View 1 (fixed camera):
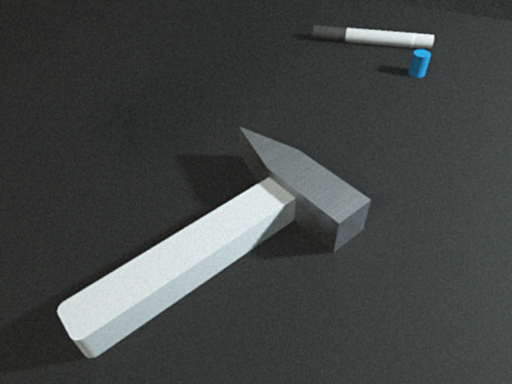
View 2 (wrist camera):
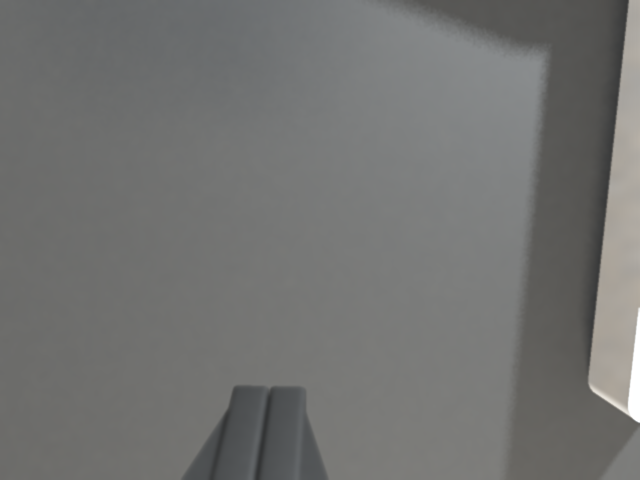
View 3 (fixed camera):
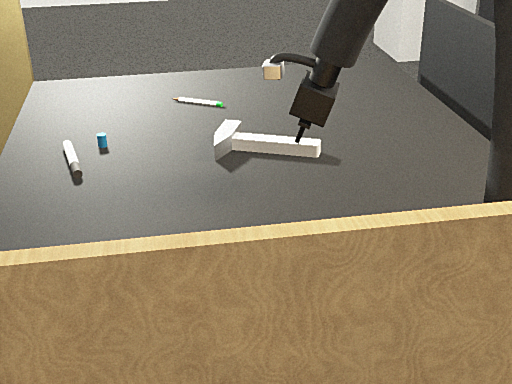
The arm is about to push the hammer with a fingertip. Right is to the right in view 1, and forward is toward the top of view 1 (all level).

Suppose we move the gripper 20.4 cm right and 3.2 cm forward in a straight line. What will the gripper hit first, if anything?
Nothing
